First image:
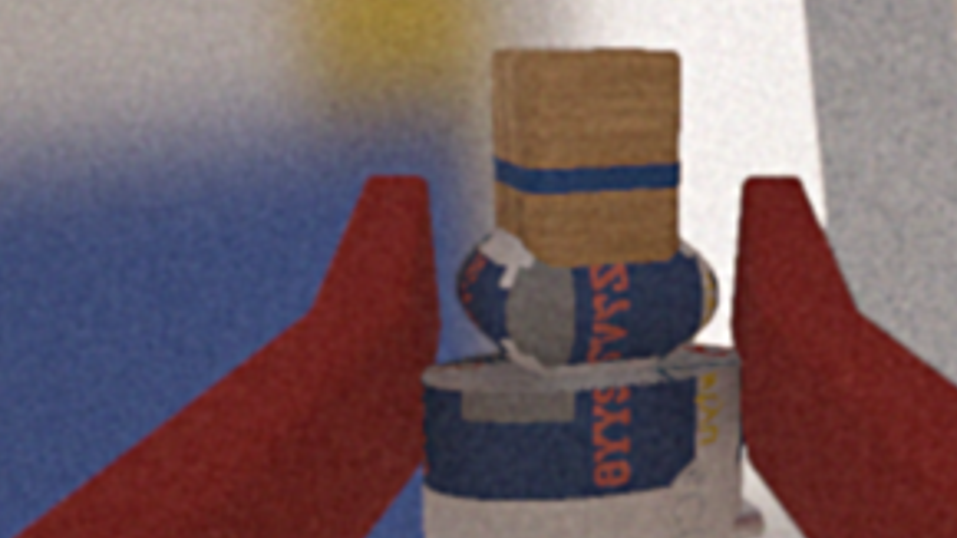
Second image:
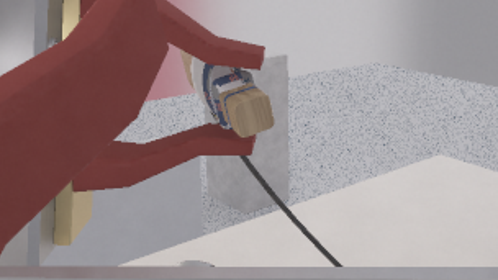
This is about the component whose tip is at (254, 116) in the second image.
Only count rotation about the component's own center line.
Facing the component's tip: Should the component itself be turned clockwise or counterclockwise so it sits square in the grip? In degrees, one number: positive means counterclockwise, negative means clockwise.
-18.1
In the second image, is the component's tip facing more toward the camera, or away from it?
toward
